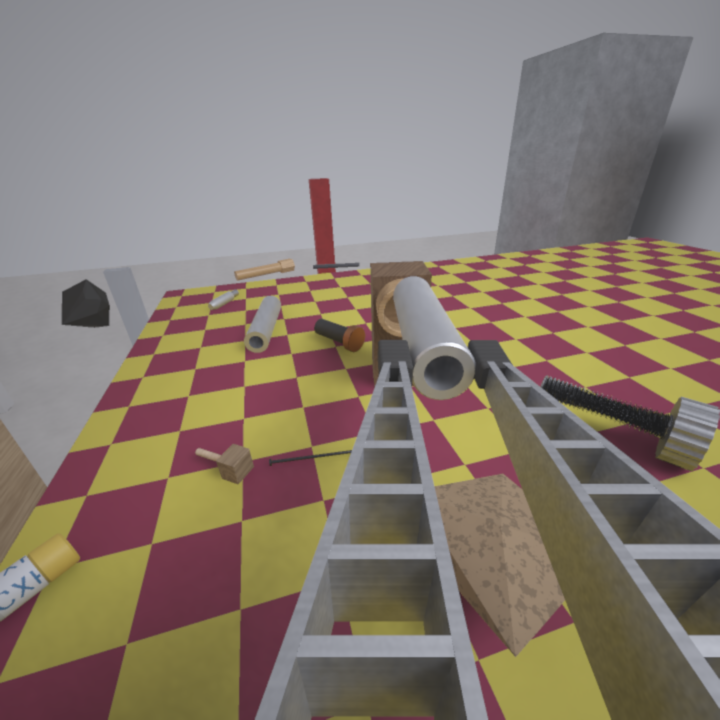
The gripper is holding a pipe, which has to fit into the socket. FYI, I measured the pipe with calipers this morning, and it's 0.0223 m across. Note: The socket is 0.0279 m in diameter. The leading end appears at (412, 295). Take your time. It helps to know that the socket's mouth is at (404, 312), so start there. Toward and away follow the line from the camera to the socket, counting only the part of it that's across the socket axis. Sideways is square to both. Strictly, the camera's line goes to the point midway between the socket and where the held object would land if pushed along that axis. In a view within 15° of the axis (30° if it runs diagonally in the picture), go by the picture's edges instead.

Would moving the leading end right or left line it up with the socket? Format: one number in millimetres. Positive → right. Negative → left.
-8.1
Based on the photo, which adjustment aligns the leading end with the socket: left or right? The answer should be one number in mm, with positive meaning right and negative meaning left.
-8.1
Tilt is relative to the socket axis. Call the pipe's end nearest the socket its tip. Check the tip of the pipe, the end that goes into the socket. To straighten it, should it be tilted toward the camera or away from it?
Toward the camera
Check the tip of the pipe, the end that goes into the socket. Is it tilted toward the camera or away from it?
Away from it
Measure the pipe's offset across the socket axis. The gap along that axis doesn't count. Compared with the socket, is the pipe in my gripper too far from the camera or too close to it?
It's too close to the camera.
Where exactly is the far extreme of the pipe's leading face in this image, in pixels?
(418, 312)
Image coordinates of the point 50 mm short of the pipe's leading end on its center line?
(424, 325)
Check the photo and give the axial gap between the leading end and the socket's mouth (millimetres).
19.8 mm
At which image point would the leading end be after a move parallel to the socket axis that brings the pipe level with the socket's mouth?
(407, 284)
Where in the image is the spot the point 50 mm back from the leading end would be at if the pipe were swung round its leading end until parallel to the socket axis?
(428, 333)
